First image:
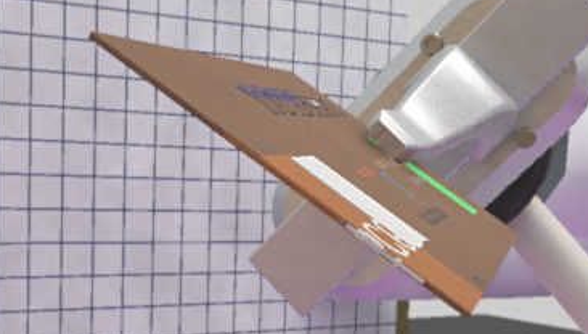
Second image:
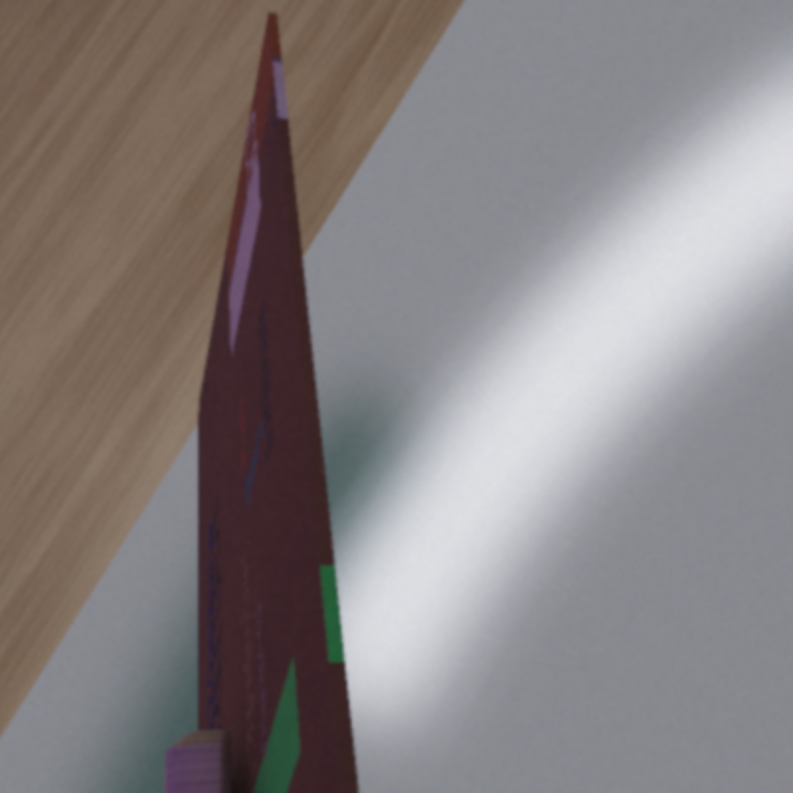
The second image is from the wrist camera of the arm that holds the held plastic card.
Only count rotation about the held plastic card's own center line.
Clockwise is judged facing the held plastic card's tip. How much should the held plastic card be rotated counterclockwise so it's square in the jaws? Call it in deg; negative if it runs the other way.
-10
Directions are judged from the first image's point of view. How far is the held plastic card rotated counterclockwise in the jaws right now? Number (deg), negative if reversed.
+10
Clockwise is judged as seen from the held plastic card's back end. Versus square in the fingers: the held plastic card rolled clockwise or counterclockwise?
clockwise
